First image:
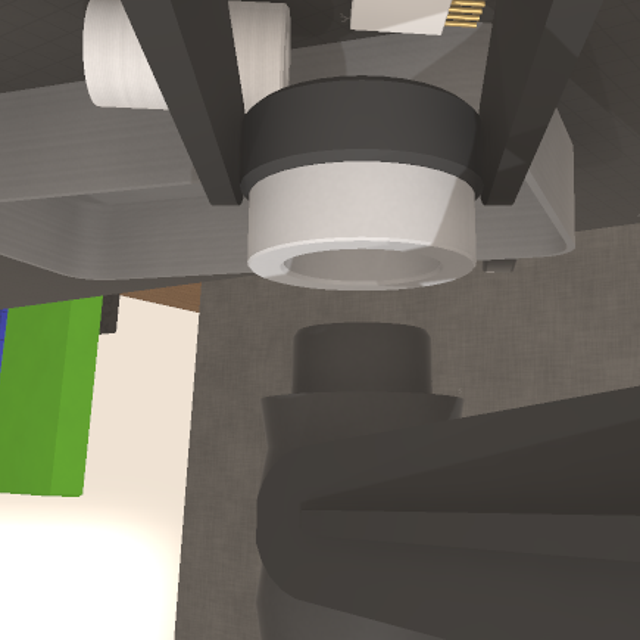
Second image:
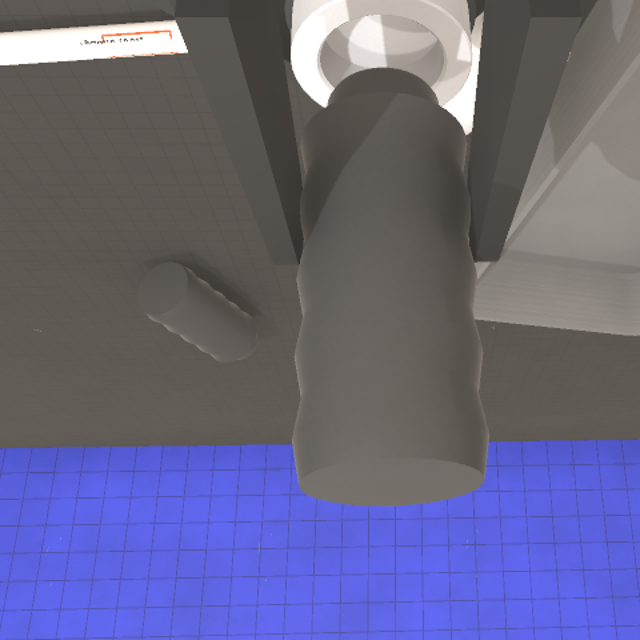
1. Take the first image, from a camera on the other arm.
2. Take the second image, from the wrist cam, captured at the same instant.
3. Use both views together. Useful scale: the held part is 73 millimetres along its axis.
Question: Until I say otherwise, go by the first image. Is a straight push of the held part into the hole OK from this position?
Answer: Yes. It's lined up and straight, so push it straight in.
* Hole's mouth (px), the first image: (361, 268)
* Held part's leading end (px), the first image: (361, 333)
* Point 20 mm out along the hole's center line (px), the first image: (361, 398)
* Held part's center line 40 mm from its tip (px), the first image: (361, 610)
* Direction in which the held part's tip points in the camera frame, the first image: [0.00, -0.97, 0.22]
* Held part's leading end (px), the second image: (383, 105)
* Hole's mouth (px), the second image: (382, 64)
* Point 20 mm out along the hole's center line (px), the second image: (384, 147)
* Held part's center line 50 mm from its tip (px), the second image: (389, 344)
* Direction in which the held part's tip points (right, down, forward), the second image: [-0.05, -0.91, 0.42]
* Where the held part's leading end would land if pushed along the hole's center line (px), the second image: (382, 64)
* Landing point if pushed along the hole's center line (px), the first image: (361, 268)
